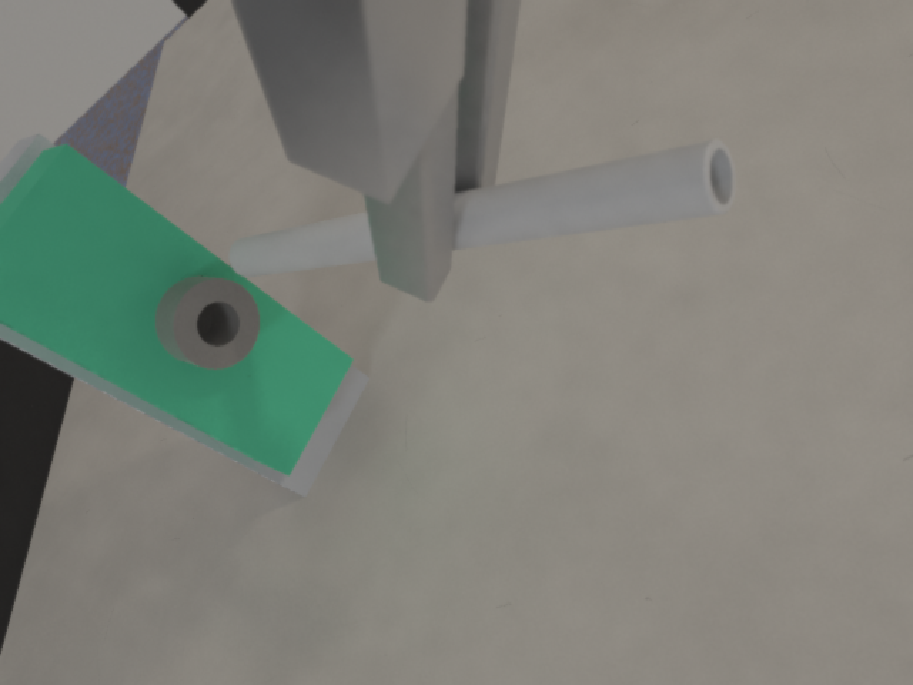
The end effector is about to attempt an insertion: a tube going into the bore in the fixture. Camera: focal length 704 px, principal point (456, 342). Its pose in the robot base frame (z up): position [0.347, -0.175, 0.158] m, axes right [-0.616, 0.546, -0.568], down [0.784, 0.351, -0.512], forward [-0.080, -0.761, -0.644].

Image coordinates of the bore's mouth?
(218, 324)
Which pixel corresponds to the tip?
(247, 257)
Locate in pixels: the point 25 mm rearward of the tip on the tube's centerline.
(301, 248)
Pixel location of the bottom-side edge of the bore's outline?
(216, 346)
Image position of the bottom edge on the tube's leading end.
(246, 277)
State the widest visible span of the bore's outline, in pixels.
45
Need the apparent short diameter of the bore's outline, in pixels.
42
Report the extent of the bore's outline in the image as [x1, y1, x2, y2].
[196, 301, 239, 346]
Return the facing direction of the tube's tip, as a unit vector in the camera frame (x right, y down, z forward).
[-0.73, 0.01, 0.69]
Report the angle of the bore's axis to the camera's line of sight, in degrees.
26.5
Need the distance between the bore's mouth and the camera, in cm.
19.8 cm
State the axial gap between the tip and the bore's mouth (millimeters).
3.0
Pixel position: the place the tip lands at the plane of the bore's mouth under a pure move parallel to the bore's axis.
(241, 257)
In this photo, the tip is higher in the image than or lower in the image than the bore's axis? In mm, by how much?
18.5 mm higher
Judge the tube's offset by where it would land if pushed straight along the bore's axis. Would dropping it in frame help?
Yes
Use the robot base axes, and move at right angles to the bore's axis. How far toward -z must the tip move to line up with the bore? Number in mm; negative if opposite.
4.6
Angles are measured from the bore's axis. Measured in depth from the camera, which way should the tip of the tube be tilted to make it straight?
Away from the camera
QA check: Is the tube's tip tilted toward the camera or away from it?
The tip is tilted 1.6° toward the camera.
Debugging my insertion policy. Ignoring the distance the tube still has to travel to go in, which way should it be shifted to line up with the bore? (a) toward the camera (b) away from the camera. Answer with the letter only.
a
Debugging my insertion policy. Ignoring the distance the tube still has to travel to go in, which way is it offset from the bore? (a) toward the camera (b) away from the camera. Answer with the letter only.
b
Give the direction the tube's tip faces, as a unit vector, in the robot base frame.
[0.40, -0.92, -0.03]
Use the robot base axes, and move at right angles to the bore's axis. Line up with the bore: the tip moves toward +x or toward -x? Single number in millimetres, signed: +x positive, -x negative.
17.7
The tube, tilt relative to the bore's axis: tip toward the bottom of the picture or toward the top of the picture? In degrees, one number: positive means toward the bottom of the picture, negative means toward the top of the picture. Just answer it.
6.8
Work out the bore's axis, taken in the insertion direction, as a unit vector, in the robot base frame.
[0.29, -0.96, 0.00]
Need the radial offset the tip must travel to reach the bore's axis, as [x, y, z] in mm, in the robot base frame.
[17.7, 5.3, -4.6]
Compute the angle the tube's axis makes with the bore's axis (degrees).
6.9
